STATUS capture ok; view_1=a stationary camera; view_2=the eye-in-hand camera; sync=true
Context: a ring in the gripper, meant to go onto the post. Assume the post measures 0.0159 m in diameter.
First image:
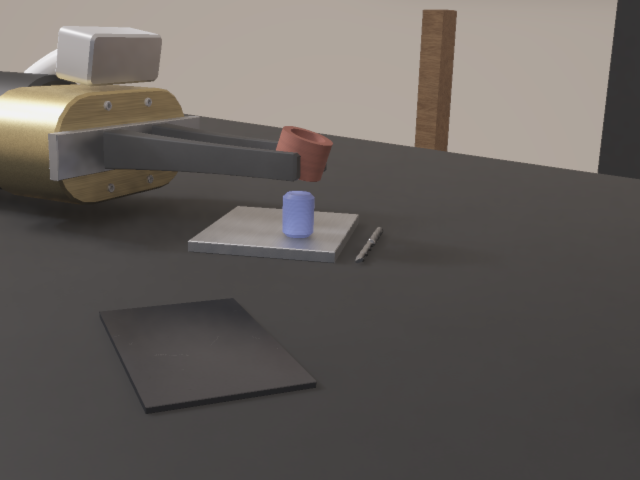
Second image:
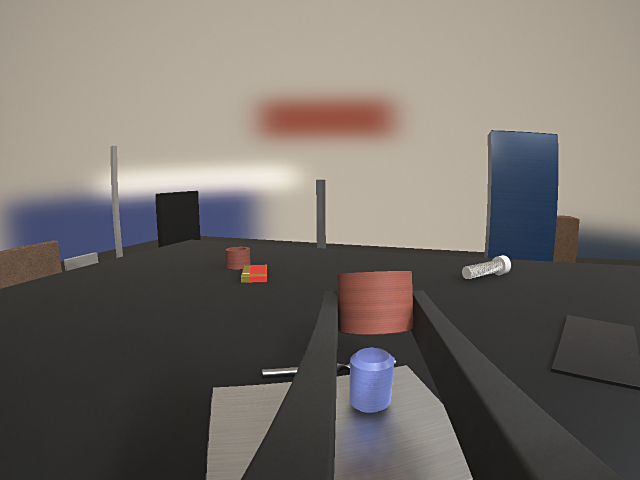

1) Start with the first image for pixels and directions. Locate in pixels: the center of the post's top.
(298, 193)
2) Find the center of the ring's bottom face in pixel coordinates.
(296, 171)
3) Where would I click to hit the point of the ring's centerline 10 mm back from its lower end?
(302, 153)
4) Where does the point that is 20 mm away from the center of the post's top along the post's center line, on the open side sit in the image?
(299, 153)
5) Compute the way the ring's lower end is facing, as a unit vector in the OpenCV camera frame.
[-0.32, 0.89, 0.32]
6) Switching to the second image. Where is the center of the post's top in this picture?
(372, 355)
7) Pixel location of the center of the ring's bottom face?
(375, 329)
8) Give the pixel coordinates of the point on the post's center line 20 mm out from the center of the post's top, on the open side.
(374, 302)
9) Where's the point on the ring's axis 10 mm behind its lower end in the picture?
(375, 300)
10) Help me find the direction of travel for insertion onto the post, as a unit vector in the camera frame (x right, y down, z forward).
[0.01, 0.99, 0.16]
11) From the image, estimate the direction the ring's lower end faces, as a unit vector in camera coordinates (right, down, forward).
[0.03, 0.99, -0.14]
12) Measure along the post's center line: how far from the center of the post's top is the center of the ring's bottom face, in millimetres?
11 mm
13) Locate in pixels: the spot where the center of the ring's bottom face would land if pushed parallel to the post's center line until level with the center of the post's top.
(374, 357)
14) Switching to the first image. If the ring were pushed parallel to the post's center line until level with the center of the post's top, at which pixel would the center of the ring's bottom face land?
(295, 193)
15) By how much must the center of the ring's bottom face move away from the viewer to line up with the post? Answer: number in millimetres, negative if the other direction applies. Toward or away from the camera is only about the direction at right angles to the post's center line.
0
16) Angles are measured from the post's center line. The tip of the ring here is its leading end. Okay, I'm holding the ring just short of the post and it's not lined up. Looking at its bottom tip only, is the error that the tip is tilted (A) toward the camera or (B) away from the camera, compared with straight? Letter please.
B
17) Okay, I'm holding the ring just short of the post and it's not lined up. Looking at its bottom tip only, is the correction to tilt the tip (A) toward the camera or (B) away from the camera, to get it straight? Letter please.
A
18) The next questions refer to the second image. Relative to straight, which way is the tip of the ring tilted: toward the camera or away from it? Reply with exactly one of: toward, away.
toward
